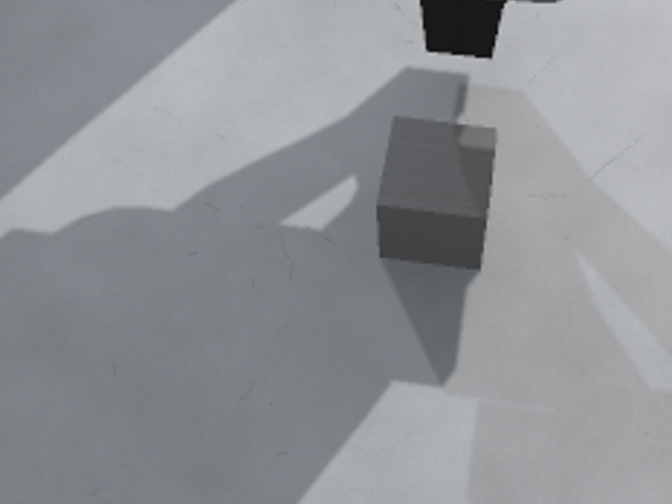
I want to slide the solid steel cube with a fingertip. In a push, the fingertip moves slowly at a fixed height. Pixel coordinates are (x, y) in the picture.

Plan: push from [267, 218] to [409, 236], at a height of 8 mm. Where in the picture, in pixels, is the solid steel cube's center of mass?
[437, 193]

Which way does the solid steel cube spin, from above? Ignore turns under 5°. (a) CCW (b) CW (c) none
a
